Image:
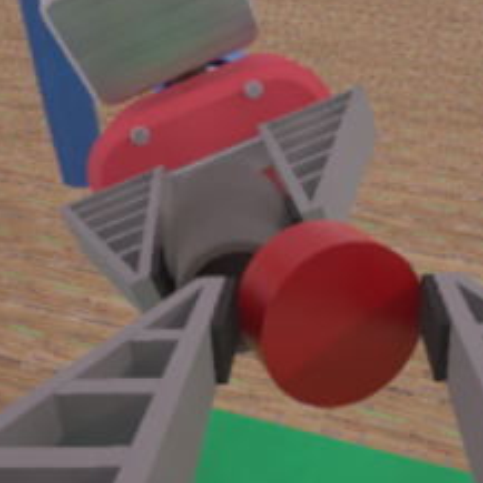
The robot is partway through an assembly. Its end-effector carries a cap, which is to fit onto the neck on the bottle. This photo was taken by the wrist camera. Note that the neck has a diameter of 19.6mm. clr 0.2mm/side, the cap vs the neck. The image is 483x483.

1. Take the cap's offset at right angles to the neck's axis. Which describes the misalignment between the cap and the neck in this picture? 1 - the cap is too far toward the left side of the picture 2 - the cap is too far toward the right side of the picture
2
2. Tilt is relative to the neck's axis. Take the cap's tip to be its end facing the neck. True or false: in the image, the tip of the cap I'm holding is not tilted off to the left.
False
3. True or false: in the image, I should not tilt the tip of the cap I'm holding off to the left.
True
